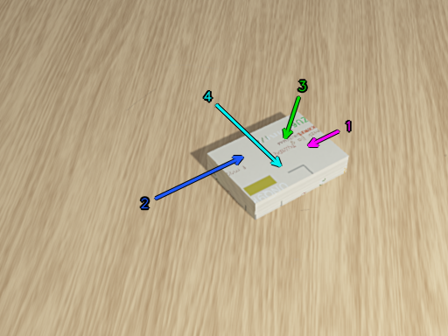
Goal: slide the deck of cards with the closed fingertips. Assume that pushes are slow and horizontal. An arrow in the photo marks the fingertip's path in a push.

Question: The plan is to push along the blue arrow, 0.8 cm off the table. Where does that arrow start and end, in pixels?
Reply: From (156, 198) to (241, 157)

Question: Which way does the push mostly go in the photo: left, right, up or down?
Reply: right

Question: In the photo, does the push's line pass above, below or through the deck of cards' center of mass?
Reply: Above it

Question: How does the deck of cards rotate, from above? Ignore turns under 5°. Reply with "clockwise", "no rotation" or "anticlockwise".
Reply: clockwise
